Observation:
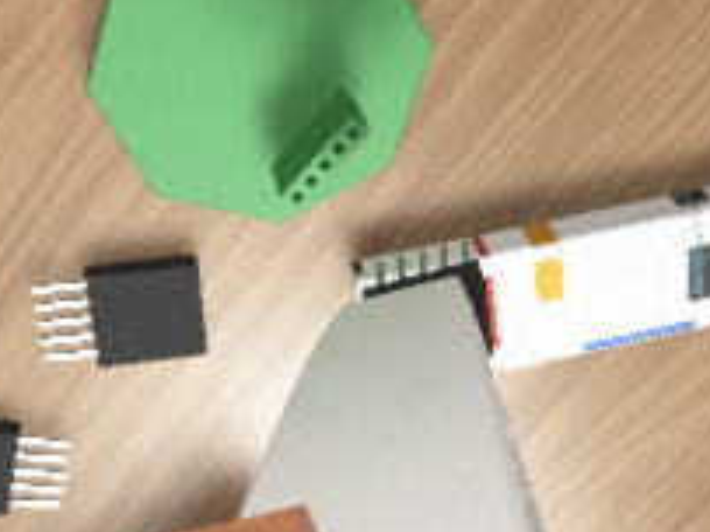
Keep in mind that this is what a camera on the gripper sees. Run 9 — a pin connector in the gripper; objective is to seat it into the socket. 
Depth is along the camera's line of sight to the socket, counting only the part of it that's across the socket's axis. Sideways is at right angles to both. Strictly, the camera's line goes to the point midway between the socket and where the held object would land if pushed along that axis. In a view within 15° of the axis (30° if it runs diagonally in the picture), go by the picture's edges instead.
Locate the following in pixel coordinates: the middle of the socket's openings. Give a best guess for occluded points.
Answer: (325, 165)
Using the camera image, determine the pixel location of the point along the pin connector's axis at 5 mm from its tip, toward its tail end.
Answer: (423, 269)
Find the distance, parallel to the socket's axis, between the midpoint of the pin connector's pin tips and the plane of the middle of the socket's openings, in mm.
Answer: 12.3 mm
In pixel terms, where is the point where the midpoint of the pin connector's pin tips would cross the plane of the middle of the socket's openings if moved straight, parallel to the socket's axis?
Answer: (407, 219)
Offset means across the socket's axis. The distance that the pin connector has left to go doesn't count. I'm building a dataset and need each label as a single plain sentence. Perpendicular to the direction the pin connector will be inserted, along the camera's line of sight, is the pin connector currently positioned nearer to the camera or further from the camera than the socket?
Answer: It is positioned further from the camera.
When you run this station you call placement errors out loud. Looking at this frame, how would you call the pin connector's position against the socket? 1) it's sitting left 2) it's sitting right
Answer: 2
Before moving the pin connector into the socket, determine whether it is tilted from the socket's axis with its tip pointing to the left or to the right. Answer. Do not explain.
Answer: right
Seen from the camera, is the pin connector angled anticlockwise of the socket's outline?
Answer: No
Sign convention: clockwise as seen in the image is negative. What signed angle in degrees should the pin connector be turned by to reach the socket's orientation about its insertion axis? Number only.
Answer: 31
